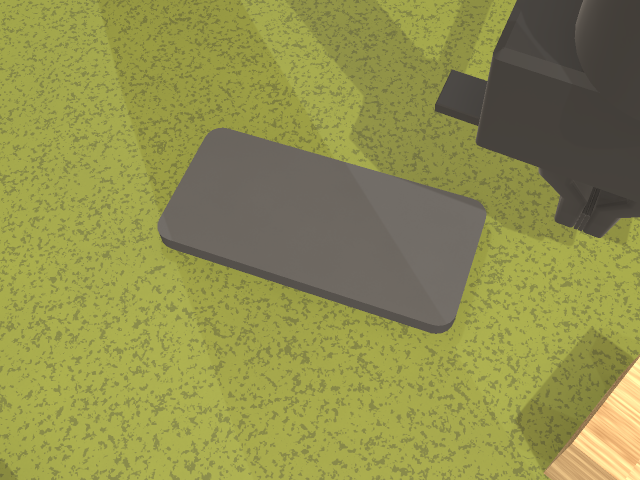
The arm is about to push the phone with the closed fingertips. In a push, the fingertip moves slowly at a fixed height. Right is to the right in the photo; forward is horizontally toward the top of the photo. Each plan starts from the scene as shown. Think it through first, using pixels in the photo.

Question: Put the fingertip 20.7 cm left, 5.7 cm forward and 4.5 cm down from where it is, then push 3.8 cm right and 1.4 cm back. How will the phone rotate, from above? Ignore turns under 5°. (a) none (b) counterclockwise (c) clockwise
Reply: Center of mass: (321, 223)
Path: (137, 170) to (207, 191)
Looking along the push, its line passes 0.2 cm right of the center of mass.
That leaves almost no lever to turn it.
Answer: a

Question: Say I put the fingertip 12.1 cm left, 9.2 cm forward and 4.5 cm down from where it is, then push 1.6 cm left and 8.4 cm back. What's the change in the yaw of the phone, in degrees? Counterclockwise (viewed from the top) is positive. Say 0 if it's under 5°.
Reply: Center of mass: (321, 223)
Path: (304, 116) to (270, 251)
Looking along the push, its line passes 2.1 cm right of the center of mass.
Pushing on the right turns it counterclockwise.
Answer: 35

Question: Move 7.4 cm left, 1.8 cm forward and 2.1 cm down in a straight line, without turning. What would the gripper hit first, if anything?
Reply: Path of the gripper's tip: (583, 212) to (402, 205)
Height above the table: 5.0 cm to 2.9 cm
Nothing is in the way.
Answer: Nothing

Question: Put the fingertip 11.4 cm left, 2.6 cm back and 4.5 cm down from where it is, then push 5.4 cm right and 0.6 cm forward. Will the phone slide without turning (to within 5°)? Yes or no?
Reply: Center of mass: (321, 223)
Path: (318, 315) to (434, 302)
Looking along the push, its line passes 4.9 cm right of the center of mass.
Pushing on the right turns it counterclockwise.
Answer: No

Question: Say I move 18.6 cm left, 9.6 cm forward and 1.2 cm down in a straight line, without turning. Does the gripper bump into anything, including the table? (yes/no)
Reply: Path of the gripper's tip: (583, 212) to (173, 69)
Height above the table: 5.0 cm to 3.8 cm
Nothing is in the way.
Answer: no

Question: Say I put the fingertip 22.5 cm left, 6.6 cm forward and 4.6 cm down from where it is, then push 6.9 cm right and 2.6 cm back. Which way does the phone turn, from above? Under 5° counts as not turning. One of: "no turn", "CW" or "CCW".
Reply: Center of mass: (321, 223)
Path: (106, 158) to (236, 197)
The line of the push goes through the center of mass.
That leaves almost no lever to turn it.
Answer: no turn
